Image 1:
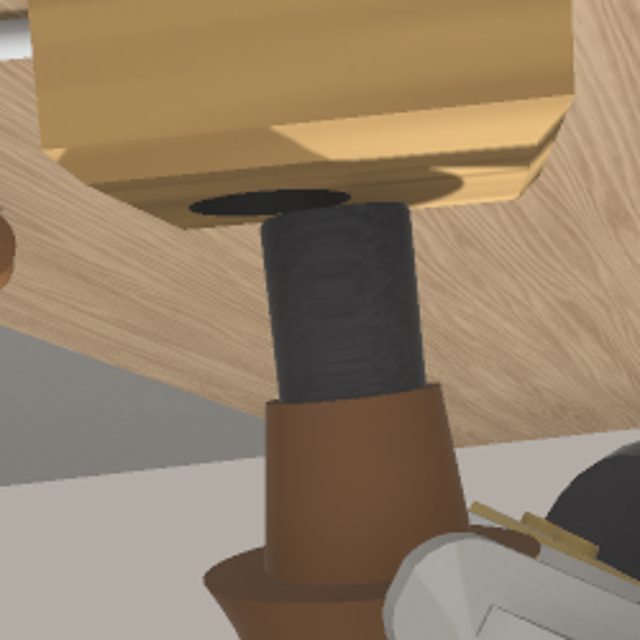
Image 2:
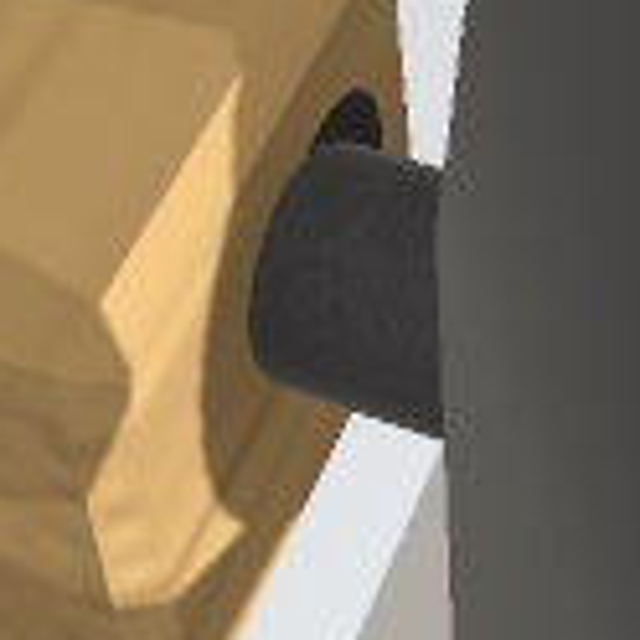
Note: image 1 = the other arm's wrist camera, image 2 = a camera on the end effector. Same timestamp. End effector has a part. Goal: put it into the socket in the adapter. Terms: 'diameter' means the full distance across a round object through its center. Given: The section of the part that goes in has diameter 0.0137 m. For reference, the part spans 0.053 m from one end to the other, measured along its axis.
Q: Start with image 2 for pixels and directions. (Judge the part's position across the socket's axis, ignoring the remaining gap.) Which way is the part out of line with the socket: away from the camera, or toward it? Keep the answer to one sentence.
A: It is out of line toward the camera.
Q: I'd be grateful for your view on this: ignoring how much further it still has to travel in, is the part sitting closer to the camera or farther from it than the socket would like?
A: closer
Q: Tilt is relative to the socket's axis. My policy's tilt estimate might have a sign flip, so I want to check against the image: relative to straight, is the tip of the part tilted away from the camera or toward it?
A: The tip is tilted away from the camera.
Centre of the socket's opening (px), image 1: [269, 203]
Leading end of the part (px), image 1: [334, 213]
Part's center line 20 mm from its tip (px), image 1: [356, 432]
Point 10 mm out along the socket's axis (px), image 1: [277, 317]
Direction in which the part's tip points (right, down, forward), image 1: [-0.11, -0.98, -0.17]
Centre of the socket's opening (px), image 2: [331, 213]
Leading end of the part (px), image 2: [304, 260]
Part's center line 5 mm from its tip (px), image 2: [387, 286]
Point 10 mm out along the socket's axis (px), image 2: [497, 262]
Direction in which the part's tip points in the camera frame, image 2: [-0.86, -0.19, 0.48]
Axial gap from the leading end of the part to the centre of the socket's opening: 1.0 mm
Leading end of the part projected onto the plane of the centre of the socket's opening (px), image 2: [288, 255]
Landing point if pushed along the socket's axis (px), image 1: [333, 201]
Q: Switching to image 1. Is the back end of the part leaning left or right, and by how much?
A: Right, 2°
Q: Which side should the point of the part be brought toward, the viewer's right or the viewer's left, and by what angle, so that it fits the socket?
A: The viewer's right, 2°
